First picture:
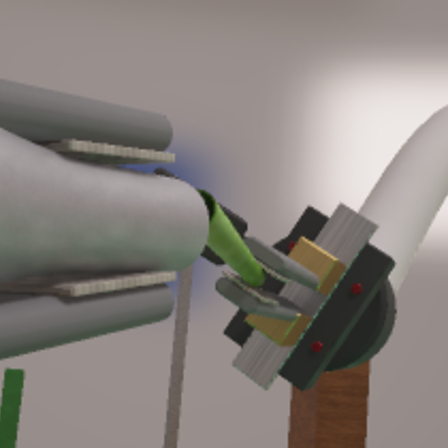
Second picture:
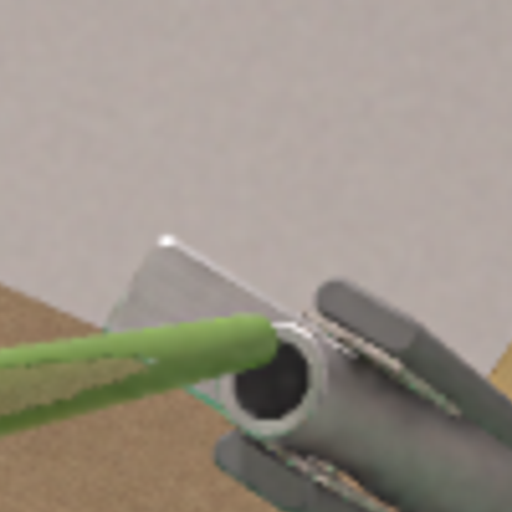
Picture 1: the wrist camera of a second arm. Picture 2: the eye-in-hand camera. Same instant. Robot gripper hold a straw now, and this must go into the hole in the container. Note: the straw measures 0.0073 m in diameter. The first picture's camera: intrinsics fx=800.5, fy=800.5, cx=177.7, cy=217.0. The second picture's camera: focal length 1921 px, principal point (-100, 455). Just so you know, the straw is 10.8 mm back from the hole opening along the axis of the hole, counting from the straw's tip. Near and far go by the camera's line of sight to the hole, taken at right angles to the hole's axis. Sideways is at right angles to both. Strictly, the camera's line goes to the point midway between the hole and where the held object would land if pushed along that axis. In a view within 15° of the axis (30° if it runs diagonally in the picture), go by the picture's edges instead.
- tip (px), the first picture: (197, 208)
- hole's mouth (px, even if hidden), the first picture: (167, 226)
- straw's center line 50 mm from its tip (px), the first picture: (225, 241)
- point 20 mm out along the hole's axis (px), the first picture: (217, 231)
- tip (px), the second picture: (251, 340)
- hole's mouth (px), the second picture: (270, 379)
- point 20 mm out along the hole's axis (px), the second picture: (208, 351)
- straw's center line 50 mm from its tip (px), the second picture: (161, 359)
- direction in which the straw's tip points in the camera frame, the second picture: [0.37, -0.10, 0.92]
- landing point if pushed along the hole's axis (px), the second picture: (283, 356)
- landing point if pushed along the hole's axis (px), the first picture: (168, 204)
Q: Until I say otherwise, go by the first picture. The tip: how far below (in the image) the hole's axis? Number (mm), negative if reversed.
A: -3.7
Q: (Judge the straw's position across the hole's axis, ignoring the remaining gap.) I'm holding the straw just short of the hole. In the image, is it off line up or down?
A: up
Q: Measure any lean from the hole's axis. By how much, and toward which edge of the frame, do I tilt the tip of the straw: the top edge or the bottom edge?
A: 7.4° toward the bottom edge
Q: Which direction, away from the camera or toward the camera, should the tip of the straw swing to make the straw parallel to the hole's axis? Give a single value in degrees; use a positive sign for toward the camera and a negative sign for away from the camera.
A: -18.1
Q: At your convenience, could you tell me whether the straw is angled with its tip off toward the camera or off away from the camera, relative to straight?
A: Toward
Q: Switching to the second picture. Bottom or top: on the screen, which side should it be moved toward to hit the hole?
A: bottom
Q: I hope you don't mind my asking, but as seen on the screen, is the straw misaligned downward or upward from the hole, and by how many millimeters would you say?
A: Upward, 3.7 mm
